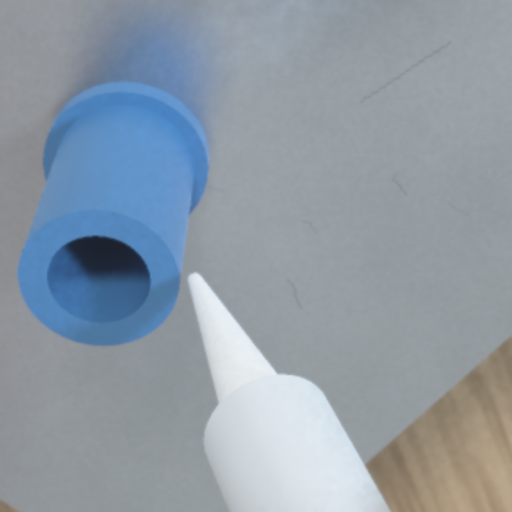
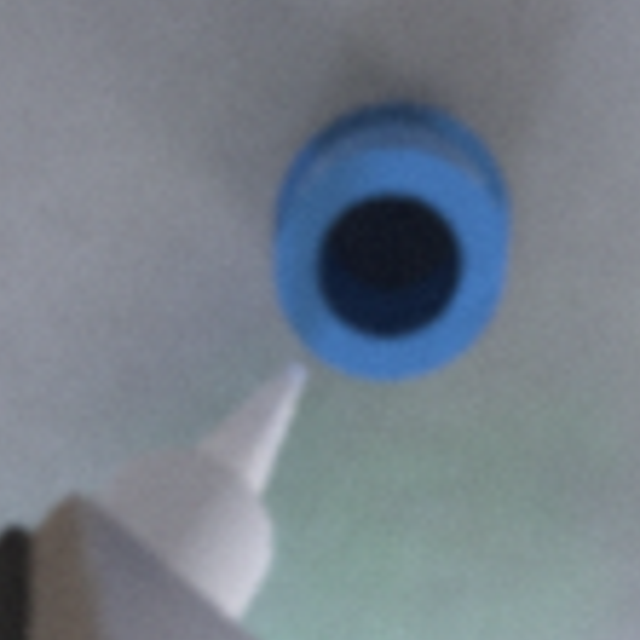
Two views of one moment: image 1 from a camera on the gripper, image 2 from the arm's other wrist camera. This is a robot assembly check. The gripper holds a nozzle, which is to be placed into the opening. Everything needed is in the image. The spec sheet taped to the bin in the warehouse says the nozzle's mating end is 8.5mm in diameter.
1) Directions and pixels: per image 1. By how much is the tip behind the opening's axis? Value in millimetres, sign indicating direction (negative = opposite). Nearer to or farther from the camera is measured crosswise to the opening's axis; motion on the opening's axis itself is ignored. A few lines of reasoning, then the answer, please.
Tip at (194, 278), opening at (99, 280)
Gap along the axis ≈ 1.4 mm
Pushed straight in, it lands at (195, 273)
Its miss has a component of 22.6 px toward the viewer
Scale that way ≈ 6.74 px/mm
Offset = 22.6 / 6.74 = 3.4 mm
Answer: -3.4

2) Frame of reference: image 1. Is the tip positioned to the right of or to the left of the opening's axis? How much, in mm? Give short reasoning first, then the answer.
Tip at (194, 278), opening at (99, 280)
Gap along the axis ≈ 1.4 mm
Pushed straight in, it lands at (195, 273)
Its miss has a component of 93.3 px to the right
Scale that way ≈ 8.03 px/mm
Offset = 93.3 / 8.03 = 11.6 mm
Answer: 11.6 mm right

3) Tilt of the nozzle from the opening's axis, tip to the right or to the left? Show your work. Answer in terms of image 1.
Tip at (194, 278)
30 mm back along its center line: (263, 420)
If it were straight, that would be at (177, 429)
The difference has a component of 83.8 px to the right
At about 9.5 px/mm, that's 83.8 / 9.5 = 8.8 mm
Its tail end leans asin(8.8 / 30) = 17° that way, so its tip points to the left
Answer: left
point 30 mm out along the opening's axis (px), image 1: (63, 429)
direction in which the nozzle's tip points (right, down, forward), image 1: [-0.35, -0.46, 0.82]
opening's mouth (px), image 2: (388, 266)
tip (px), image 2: (295, 372)
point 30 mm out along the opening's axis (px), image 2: (386, 321)
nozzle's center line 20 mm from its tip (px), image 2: (229, 466)
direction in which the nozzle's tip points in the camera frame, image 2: [0.36, -0.49, 0.79]
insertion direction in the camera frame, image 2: [0.16, -0.32, 0.93]
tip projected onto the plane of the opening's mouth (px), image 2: (296, 369)
